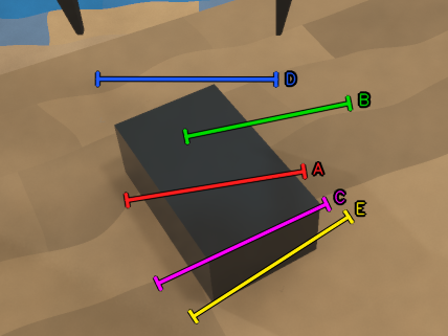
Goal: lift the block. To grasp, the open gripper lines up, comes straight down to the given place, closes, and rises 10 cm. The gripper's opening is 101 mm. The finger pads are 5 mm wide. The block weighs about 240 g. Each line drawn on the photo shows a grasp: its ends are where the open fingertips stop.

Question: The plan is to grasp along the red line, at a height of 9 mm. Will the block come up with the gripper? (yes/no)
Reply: yes
